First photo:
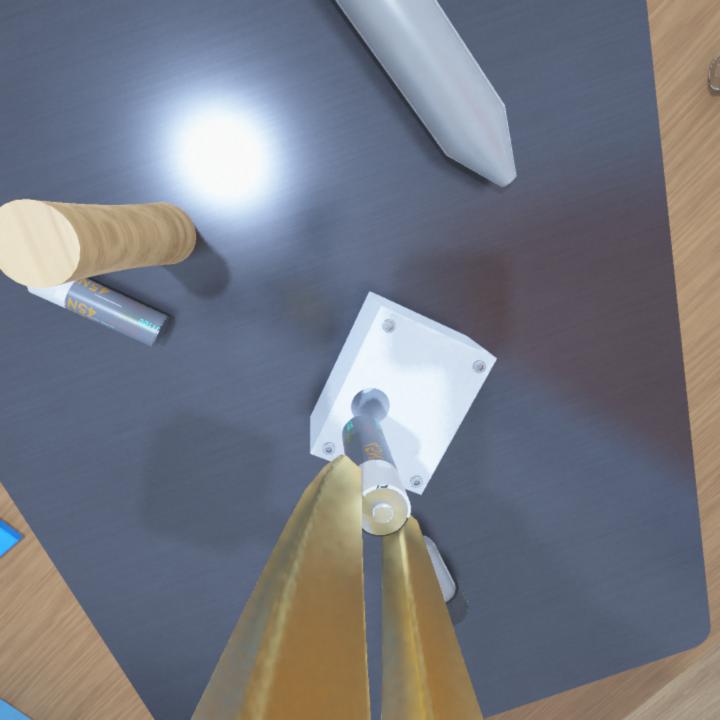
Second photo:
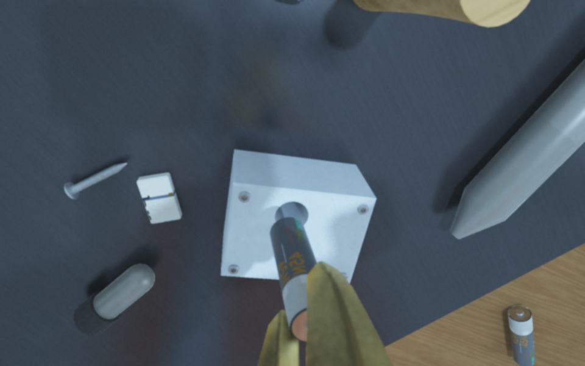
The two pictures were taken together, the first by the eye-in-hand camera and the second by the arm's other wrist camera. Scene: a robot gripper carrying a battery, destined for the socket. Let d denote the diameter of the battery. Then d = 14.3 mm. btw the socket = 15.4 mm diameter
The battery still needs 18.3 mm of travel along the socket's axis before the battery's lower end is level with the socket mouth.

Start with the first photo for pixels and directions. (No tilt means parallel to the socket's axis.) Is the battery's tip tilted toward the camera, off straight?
No.

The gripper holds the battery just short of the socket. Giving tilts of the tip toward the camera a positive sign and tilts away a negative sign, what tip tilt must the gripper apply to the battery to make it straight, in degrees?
+3.2°

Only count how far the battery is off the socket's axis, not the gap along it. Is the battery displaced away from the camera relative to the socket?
Yes

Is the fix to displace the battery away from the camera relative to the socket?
No

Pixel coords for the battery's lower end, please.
x=362, y=433

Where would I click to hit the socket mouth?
x=370, y=406

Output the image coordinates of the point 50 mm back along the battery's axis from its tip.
x=382, y=511

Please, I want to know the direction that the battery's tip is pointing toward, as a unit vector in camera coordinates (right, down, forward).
[-0.10, -0.23, 0.97]

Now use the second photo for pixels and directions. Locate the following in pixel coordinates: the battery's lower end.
x=287, y=231

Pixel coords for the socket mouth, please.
x=291, y=216

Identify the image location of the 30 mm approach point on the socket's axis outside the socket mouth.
x=300, y=257

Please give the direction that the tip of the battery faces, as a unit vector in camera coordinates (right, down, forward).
[-0.17, -0.44, 0.88]

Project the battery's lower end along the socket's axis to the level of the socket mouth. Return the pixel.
x=282, y=208

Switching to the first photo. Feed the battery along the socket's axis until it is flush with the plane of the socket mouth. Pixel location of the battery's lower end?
x=357, y=413

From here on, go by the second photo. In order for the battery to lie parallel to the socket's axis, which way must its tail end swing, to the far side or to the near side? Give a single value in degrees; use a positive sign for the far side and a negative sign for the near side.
0.4
